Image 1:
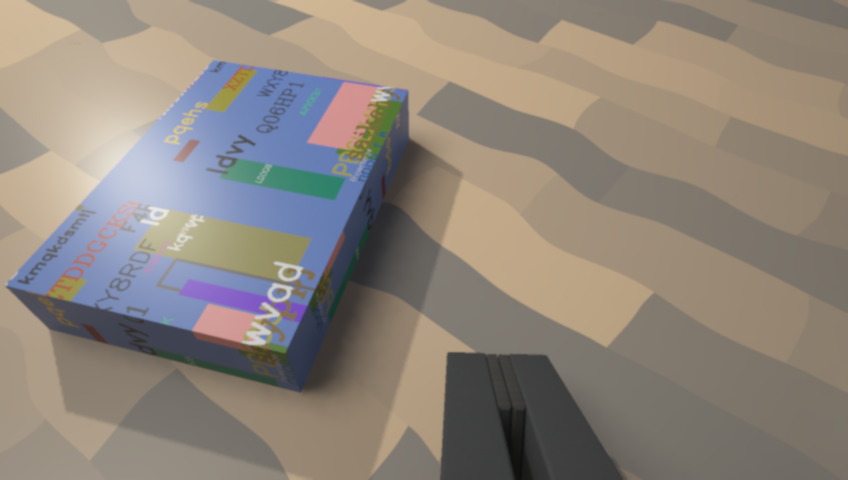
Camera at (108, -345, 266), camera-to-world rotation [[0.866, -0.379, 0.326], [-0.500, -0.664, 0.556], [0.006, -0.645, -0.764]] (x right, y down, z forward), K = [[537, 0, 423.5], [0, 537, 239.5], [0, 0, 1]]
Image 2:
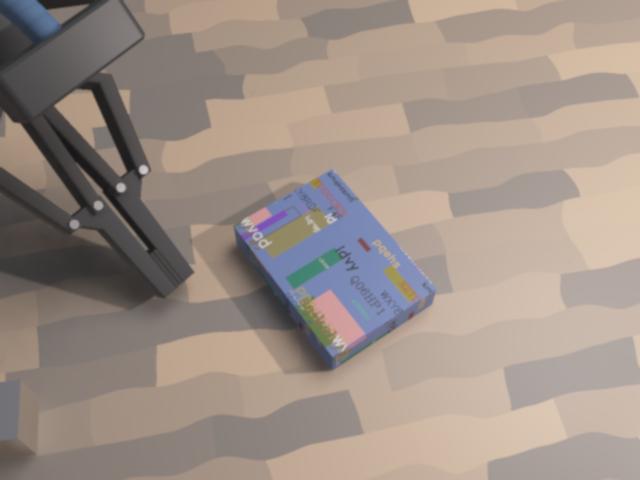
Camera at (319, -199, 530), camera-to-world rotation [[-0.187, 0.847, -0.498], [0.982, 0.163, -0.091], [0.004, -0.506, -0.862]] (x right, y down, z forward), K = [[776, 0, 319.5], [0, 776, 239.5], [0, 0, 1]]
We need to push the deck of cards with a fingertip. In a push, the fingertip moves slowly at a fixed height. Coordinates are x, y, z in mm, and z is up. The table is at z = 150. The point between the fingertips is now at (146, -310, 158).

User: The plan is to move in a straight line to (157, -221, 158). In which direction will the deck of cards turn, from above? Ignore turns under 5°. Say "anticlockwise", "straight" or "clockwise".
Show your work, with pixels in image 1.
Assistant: The push goes from (495, 388) to (360, 138).
In image 1, it goes mostly up.
The center of mass is at (249, 196).
The push's line passes right of the center of mass.
Pushing up, right of the center of mass, turns it counterclockwise.
Answer: anticlockwise

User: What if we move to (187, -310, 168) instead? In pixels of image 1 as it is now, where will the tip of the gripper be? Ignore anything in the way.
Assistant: (650, 282)
